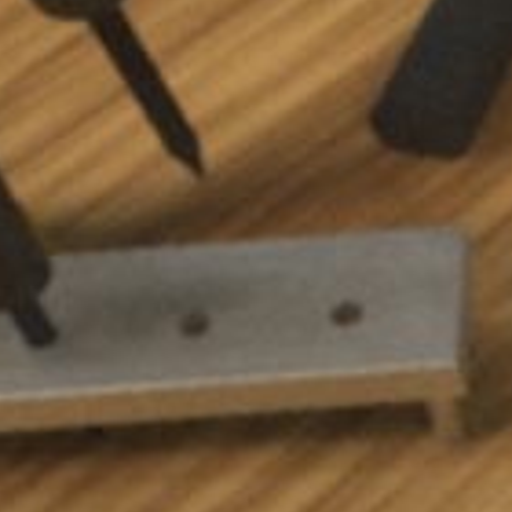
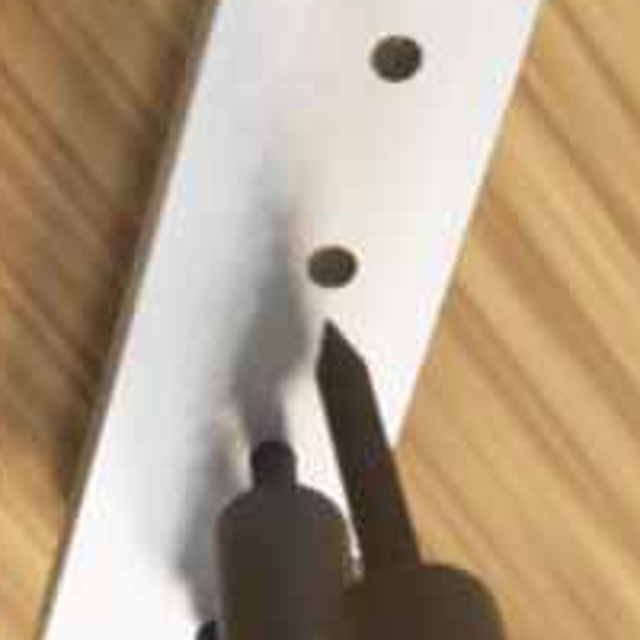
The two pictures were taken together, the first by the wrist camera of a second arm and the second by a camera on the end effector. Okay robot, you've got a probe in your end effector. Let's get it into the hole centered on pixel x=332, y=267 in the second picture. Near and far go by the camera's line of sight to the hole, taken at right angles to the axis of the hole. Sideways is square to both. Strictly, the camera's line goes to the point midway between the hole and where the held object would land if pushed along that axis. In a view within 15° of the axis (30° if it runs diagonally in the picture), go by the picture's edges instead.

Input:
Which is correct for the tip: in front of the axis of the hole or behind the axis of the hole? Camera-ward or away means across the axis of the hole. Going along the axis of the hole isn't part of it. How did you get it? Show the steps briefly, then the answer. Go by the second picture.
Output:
The second picture: tip at [328, 321], hole at [332, 267]
The first picture: tip at [203, 178], hole at [194, 325]
Let g be the gap along the axis, d the offset away from the second picture's camera, and s the offset to the right in the second picture
s ≈ -1.1 mm
In the second picture it looks 4.2 mm out along the axis: 0.53 g + 0.85 d = 4.2
In the first picture it looks 17.4 mm out along the axis: 0.73 g + 0.03 d - 0.68 s = 17.4
Solving: g = 23.2 mm, d = -9.5 mm
Final answer: In front
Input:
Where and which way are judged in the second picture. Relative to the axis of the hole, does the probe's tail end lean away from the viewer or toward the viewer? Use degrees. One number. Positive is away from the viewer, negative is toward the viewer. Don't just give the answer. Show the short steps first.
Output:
Tip at [328, 321]
30 mm back along its center line: [397, 585]
If it were straight, that would be at [366, 558]
The difference has a component of 33.1 px away from the viewer
At about 11.63 px/mm, that's 33.1 / 11.63 = 2.8 mm
Its tail end leans asin(2.8 / 30) = 5° that way, so its tip points toward the viewer
Final answer: 5
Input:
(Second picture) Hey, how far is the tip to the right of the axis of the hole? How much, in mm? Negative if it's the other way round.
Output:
-1.1
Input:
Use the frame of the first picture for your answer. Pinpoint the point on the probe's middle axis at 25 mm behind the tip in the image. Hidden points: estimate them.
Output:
[120, 41]
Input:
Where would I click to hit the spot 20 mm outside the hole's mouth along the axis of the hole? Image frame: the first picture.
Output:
[144, 225]
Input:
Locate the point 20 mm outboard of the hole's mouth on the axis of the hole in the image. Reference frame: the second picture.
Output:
[354, 392]
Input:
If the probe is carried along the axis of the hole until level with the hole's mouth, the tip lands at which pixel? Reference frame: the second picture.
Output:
[305, 180]
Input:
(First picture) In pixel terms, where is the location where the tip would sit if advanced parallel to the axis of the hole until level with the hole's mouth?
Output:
[256, 297]
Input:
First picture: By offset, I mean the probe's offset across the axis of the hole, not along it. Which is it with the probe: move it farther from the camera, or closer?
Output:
Move it closer to the camera, 0.9 mm.
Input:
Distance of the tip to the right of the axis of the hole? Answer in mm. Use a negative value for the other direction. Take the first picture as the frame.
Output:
9.5
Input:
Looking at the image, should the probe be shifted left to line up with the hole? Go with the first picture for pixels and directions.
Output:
Yes
